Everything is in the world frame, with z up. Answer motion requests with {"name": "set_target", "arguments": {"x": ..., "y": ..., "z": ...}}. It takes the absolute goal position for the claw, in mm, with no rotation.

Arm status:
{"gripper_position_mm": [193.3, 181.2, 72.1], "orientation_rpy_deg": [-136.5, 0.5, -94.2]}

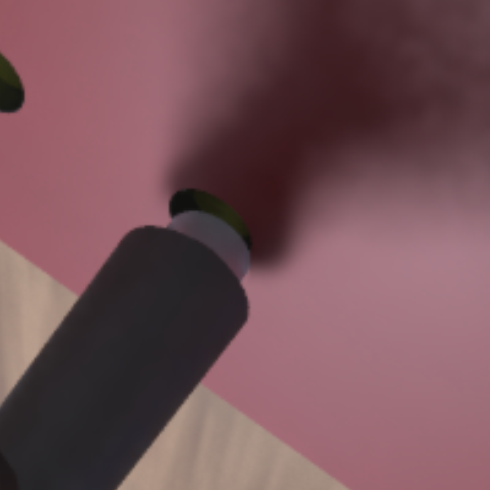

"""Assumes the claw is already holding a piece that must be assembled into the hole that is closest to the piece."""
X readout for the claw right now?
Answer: 193.3
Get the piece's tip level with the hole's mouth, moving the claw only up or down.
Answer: {"name": "set_target", "arguments": {"x": 193.3, "y": 181.2, "z": 71.2}}
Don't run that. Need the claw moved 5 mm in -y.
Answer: {"name": "set_target", "arguments": {"x": 193.3, "y": 176.2, "z": 72.1}}
